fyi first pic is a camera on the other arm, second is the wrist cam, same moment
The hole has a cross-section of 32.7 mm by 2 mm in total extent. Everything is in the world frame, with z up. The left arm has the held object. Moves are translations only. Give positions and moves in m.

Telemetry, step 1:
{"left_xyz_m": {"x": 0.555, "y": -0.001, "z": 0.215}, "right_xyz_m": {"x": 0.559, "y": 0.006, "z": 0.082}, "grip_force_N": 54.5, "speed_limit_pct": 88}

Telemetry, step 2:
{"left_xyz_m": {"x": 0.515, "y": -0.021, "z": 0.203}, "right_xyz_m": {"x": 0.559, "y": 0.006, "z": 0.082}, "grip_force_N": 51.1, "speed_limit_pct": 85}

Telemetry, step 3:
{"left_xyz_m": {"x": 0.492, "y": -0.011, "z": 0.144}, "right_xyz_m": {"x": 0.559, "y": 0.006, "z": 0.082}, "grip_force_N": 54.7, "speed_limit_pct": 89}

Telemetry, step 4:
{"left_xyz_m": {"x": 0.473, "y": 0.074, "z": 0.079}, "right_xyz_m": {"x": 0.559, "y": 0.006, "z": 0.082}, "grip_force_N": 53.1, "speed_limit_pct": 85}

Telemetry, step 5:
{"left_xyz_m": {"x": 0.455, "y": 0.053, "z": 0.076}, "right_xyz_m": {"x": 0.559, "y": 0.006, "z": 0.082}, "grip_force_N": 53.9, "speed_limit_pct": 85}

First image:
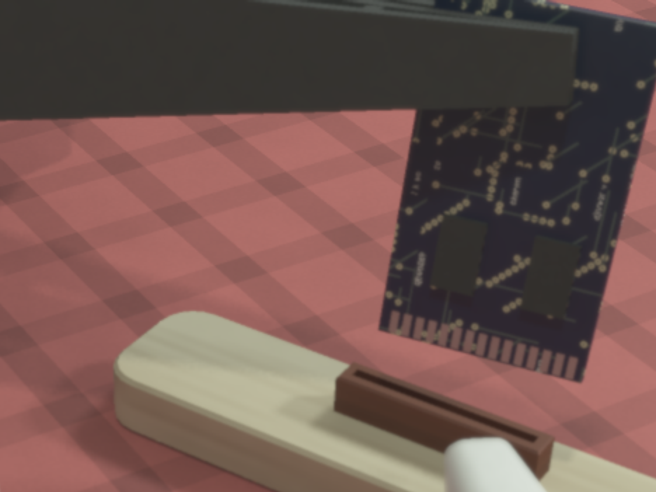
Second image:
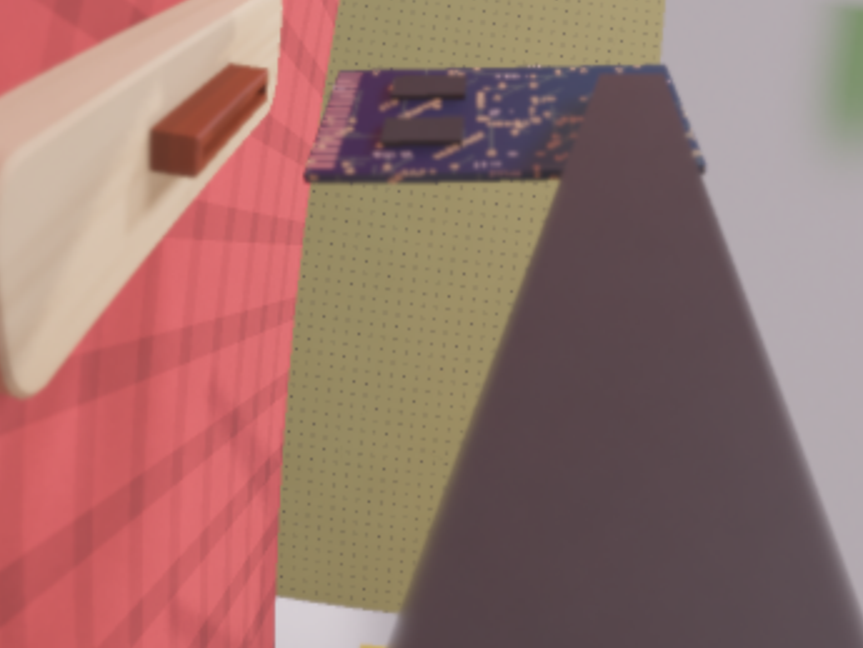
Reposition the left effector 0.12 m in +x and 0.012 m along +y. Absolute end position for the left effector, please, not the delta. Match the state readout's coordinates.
{"x": 0.575, "y": 0.065, "z": 0.076}
